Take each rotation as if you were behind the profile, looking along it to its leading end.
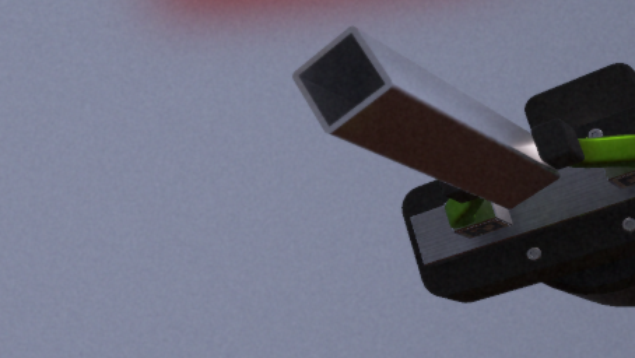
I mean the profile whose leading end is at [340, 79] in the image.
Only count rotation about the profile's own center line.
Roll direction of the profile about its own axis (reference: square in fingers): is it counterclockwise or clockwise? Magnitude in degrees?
15° clockwise

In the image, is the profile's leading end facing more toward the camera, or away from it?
Toward

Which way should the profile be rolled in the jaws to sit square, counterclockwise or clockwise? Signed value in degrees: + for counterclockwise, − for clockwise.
+15
